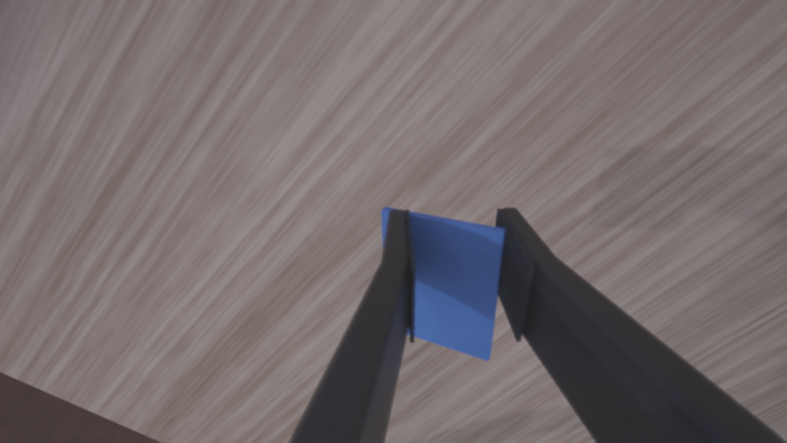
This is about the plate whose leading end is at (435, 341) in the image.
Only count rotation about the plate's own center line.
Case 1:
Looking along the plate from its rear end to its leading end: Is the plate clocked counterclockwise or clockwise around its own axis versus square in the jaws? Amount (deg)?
27 deg clockwise

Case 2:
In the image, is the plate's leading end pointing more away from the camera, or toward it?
Away
